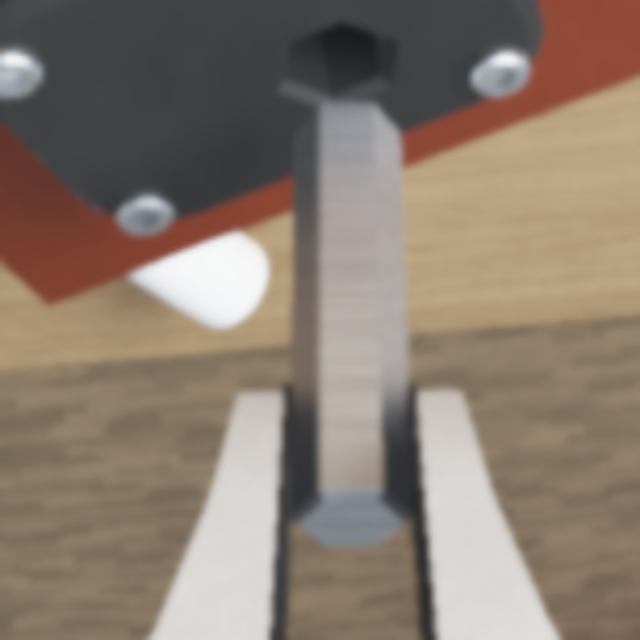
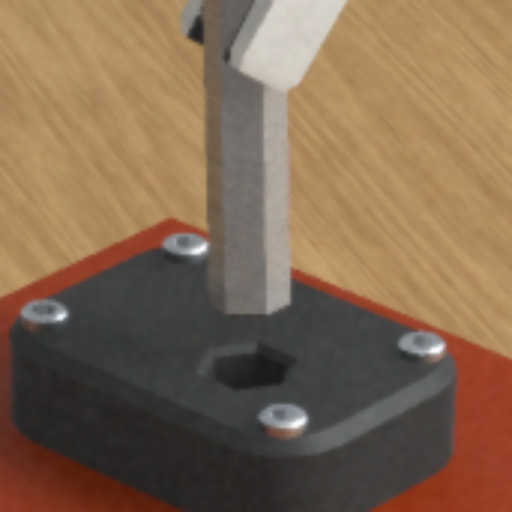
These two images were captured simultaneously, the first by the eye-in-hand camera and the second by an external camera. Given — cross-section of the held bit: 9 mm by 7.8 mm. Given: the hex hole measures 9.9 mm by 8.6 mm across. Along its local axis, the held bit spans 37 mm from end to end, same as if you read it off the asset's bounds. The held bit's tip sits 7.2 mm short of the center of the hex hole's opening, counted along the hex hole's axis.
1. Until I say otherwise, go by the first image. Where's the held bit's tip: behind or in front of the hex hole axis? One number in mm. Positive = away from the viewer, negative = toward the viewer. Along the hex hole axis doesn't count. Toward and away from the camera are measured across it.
-0.3
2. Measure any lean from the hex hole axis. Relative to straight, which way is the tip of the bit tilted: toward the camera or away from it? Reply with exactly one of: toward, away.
away
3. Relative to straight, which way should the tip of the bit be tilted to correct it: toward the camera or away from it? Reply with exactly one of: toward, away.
toward
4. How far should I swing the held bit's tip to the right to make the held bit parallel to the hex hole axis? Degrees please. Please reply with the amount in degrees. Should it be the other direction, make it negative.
-7
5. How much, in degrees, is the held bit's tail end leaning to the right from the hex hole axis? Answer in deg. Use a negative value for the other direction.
-7
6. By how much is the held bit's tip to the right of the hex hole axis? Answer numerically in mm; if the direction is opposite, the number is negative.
-0.1
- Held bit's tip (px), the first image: [346, 129]
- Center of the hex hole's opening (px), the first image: [337, 67]
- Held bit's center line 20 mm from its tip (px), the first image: [349, 326]
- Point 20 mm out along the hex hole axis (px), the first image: [370, 255]
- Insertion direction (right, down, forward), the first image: [-0.13, -0.76, 0.63]
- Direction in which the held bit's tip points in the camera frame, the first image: [-0.01, -0.75, 0.66]
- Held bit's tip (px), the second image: [249, 306]
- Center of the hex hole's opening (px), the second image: [247, 365]
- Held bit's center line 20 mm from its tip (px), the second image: [246, 132]
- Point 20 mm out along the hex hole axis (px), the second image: [249, 202]
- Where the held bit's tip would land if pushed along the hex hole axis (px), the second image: [249, 364]
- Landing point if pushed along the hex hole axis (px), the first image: [335, 64]
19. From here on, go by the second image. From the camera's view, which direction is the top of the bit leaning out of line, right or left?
Left
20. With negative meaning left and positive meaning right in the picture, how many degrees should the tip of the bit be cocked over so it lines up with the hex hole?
-2°
